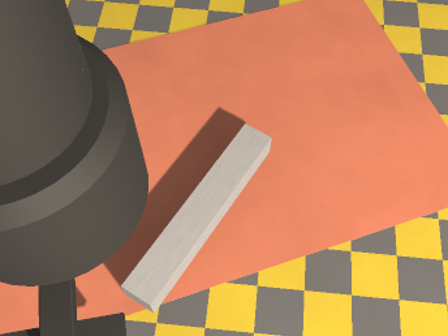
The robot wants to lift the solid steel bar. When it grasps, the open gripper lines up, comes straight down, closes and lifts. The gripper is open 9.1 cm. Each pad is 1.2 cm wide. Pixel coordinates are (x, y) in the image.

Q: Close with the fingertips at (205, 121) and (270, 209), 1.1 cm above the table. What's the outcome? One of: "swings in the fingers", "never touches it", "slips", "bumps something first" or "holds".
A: swings in the fingers
